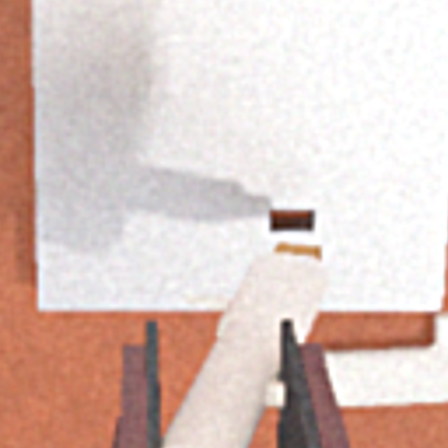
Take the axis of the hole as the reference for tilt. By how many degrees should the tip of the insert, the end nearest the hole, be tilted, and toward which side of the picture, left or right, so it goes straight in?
15.4° to the left
